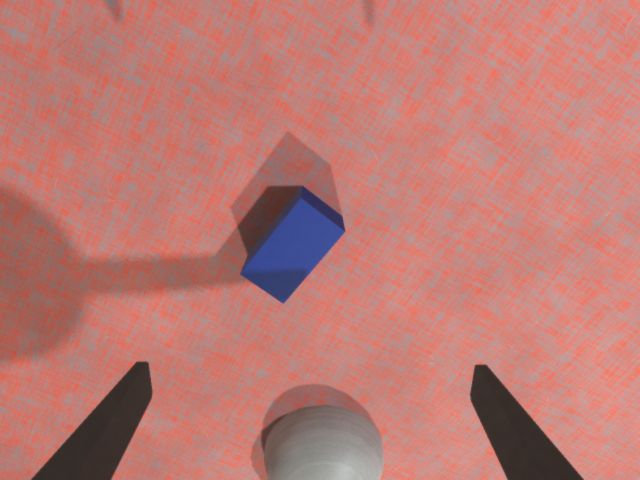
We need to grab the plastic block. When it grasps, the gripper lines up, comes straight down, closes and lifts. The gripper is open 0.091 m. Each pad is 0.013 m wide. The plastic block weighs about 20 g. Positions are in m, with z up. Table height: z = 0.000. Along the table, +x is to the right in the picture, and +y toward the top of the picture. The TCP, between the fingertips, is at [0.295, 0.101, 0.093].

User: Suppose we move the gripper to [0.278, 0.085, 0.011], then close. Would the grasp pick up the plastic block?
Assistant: No

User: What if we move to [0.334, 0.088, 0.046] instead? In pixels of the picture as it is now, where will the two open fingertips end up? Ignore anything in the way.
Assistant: [296, 326] and [526, 328]

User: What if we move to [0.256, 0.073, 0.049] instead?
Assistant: [100, 365] and [330, 367]

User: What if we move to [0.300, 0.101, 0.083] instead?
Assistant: [178, 354] and [475, 357]

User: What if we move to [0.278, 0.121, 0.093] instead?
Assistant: [75, 313] and [416, 317]

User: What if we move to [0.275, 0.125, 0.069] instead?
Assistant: [102, 262] and [390, 266]

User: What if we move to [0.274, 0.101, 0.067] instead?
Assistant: [114, 328] and [384, 331]

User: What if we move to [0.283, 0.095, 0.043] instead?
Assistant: [166, 308] and [397, 311]

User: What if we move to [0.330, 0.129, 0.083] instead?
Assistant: [273, 272] and [592, 275]
